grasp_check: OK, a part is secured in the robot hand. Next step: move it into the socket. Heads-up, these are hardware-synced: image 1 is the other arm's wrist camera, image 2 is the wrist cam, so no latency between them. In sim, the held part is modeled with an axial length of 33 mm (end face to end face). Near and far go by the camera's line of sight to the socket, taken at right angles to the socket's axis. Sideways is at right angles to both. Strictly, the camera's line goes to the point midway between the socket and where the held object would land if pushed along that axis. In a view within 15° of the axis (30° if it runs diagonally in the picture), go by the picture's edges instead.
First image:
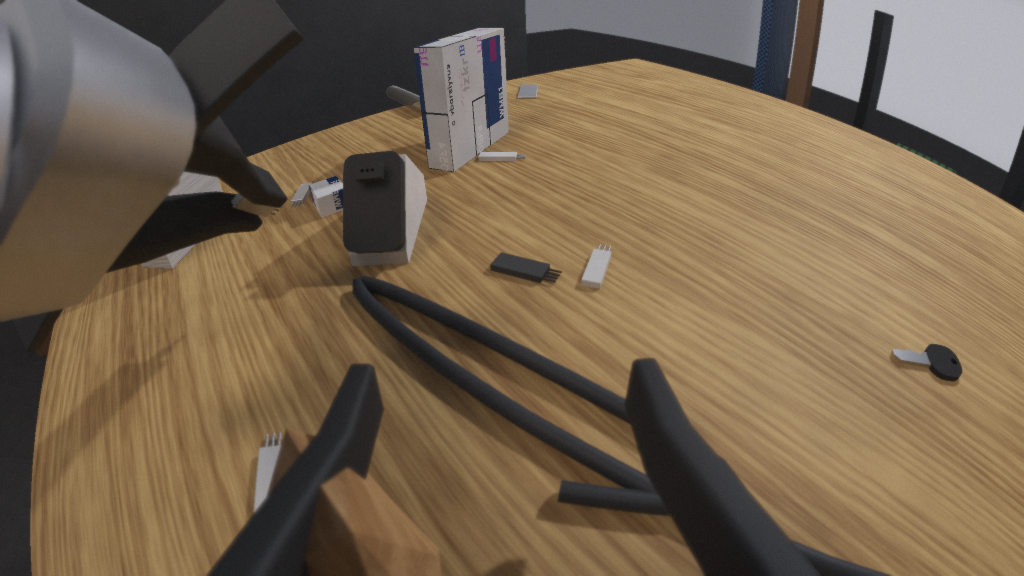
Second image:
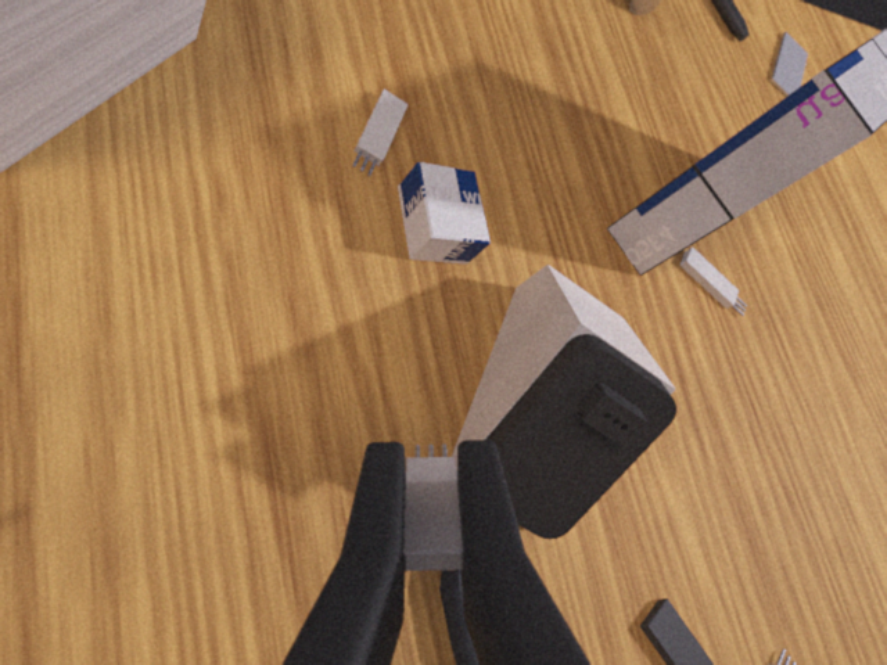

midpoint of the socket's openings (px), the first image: (367, 170)
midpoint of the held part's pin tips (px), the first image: (278, 210)
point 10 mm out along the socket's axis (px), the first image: (360, 165)
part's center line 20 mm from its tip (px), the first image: (255, 202)
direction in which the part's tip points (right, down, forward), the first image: [0.02, 0.01, 1.00]
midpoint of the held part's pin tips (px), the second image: (430, 446)
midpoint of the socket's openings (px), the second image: (616, 422)
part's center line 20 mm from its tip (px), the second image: (432, 509)
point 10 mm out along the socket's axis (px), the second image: (628, 446)
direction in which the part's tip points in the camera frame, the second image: [-0.03, -0.36, 0.93]
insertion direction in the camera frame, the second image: [-0.03, -0.38, 0.92]
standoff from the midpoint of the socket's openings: 18.8 mm
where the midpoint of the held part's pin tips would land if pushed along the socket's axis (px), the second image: (429, 400)
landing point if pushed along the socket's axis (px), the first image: (296, 216)
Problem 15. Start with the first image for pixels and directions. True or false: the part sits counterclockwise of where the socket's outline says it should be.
True.
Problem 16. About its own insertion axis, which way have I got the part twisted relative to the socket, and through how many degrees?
Counterclockwise, through 36 degrees.
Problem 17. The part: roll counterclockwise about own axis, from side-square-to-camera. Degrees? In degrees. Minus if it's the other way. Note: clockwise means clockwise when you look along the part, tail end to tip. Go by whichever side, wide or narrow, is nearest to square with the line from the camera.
-33
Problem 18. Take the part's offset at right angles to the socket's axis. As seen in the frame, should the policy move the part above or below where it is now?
Above
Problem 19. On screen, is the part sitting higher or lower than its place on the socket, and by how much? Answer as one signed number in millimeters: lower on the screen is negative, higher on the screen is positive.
-34.3 mm
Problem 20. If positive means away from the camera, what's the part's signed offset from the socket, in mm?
+23.5 mm
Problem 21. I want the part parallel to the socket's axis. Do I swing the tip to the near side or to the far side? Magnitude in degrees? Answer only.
1° to the far side
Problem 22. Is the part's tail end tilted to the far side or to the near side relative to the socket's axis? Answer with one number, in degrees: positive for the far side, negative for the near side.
1
